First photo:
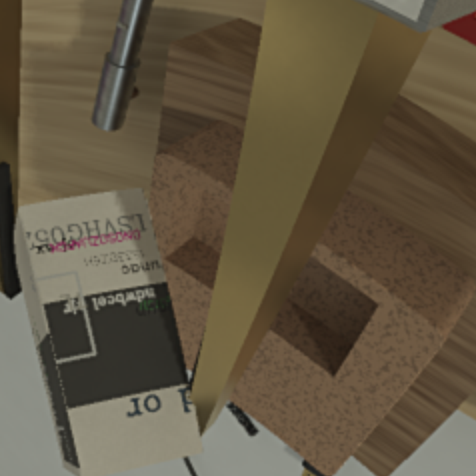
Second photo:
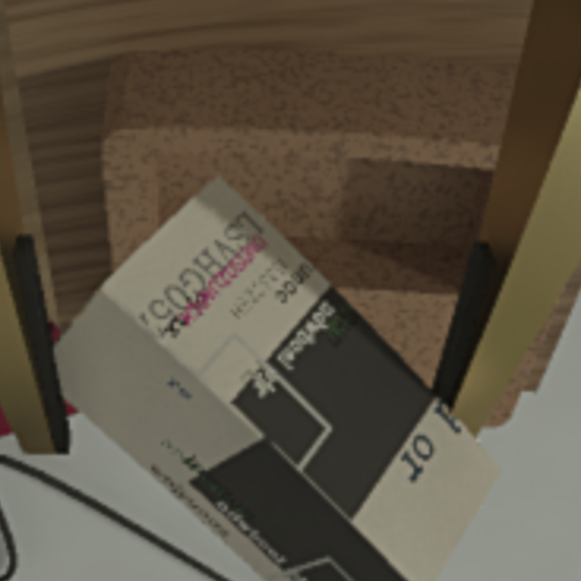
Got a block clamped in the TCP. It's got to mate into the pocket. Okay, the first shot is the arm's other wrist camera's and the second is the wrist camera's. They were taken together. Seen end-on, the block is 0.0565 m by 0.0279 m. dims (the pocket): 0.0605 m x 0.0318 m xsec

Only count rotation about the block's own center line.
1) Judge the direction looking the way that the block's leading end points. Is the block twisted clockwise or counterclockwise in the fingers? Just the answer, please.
clockwise
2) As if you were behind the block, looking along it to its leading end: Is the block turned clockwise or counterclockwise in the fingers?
clockwise
